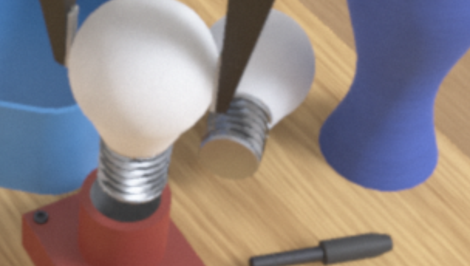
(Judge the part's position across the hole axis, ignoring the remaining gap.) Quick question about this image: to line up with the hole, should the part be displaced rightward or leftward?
It should be displaced leftward.
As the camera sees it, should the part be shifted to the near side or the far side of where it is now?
the far side
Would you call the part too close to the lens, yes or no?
Yes
